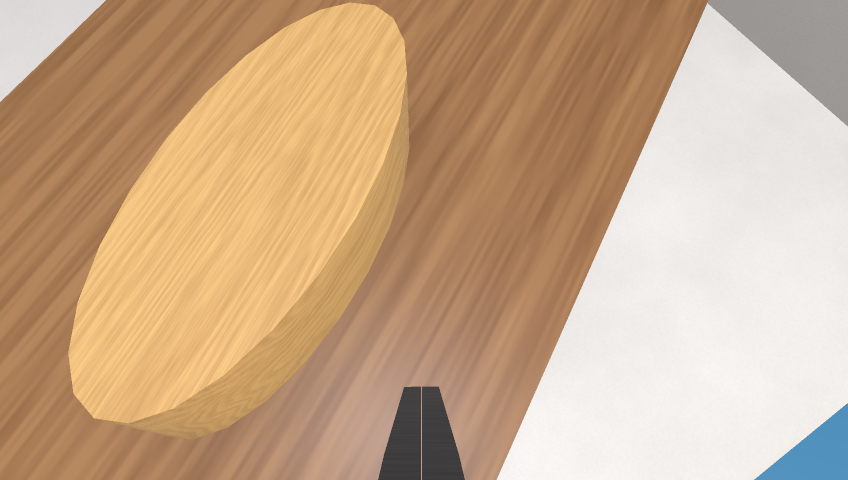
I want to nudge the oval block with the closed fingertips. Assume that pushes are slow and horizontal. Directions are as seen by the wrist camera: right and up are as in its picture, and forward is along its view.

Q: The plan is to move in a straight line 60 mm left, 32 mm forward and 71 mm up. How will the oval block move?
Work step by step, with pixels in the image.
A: The push goes from [421, 400] to [250, 171].
In the image, it goes mostly up.
The center of mass is at [275, 209]. Projected to the push's height, it's at [276, 213].
The push's line passes through the center of mass.
Pushing up, through the center of mass, slides it with almost no turn.
Answer: It slides along with almost no turn.

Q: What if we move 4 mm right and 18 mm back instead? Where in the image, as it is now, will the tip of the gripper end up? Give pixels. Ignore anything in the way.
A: [435, 420]

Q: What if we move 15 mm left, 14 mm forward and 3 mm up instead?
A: [375, 378]

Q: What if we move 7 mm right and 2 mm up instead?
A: [446, 395]

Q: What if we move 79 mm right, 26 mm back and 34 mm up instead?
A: [740, 295]

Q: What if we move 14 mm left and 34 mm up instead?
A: [373, 284]
